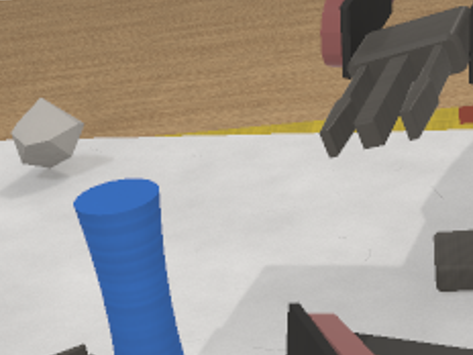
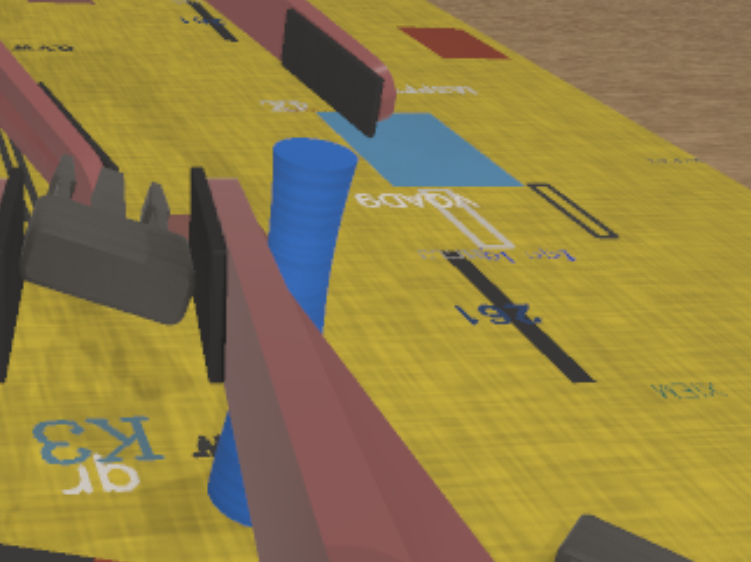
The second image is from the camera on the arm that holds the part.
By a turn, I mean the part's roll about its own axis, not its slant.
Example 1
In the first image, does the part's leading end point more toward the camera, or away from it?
toward
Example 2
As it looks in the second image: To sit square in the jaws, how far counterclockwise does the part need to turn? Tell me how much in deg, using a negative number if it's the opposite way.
18.3
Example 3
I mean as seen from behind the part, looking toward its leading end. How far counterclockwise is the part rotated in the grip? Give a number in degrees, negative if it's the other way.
-18.3
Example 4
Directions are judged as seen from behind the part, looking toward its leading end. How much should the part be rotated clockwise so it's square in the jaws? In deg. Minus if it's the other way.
-18.3
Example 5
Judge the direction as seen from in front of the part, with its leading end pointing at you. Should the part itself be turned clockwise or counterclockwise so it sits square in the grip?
clockwise
